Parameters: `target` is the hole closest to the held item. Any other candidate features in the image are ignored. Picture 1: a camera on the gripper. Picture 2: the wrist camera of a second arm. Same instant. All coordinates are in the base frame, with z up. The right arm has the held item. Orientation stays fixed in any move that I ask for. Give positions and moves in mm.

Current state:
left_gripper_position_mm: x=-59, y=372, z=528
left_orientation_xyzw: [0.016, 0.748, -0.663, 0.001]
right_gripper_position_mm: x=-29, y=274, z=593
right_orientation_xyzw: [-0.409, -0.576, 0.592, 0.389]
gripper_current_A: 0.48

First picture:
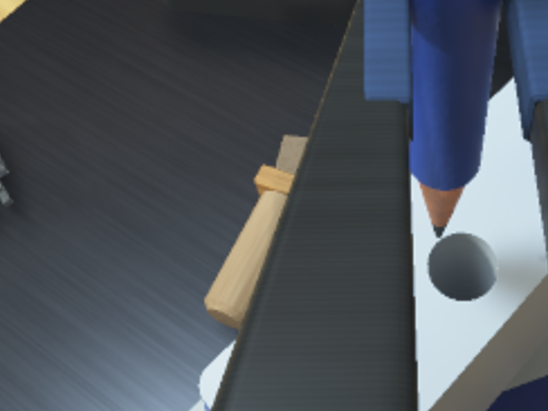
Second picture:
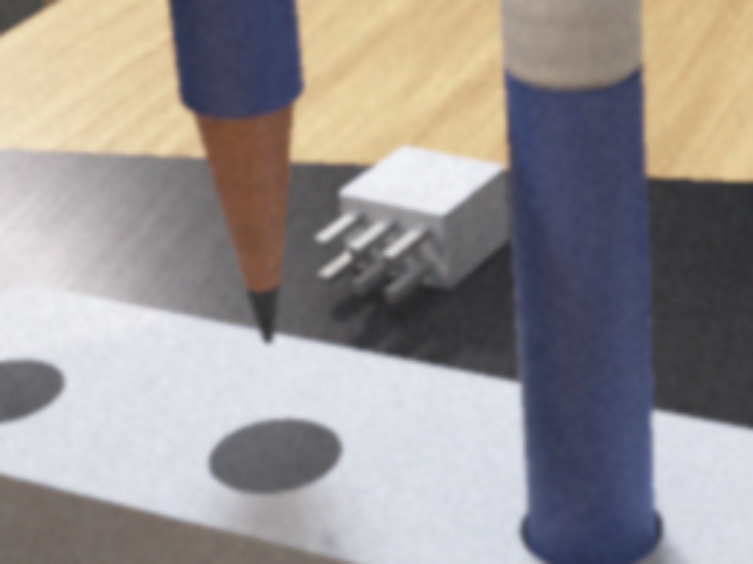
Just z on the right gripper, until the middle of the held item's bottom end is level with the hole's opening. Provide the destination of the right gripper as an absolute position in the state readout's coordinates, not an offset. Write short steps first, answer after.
Now at x=-29, y=274, z=593
Move by x=0, y=0, z=-12
x: -29 + 0 = -29
y: 274 + 0 = 274
z: 593 - 12 = 581
So: x=-29, y=274, z=581

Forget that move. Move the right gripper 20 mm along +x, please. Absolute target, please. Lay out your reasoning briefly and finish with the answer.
Now at x=-29, y=274, z=593
Move by x=20, y=0, z=0
x: -29 + 20 = -9
y: 274 + 0 = 274
z: 593 + 0 = 593
So: x=-9, y=274, z=593
